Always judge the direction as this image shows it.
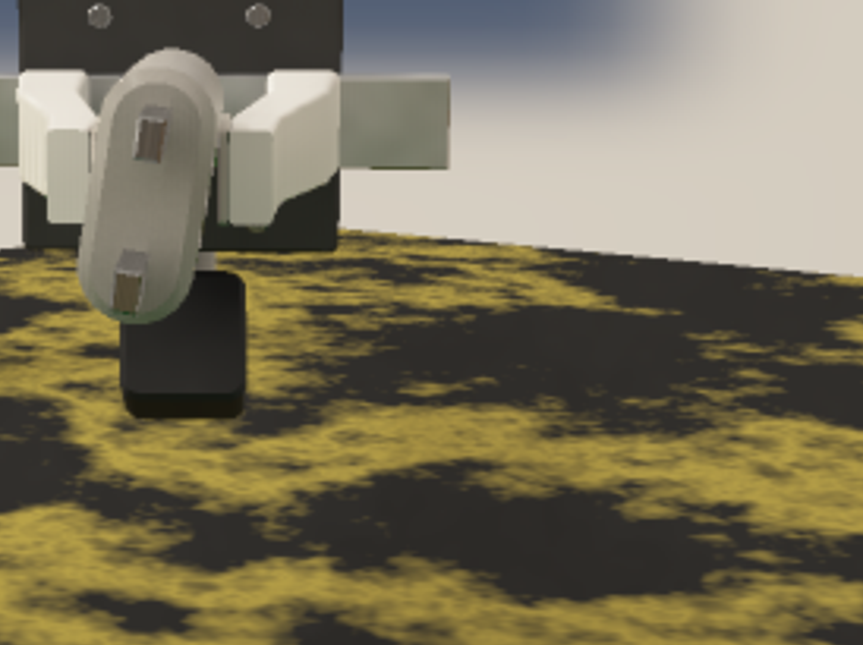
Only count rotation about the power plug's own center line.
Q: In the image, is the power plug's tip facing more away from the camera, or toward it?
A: toward
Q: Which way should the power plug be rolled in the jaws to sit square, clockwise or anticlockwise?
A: anticlockwise
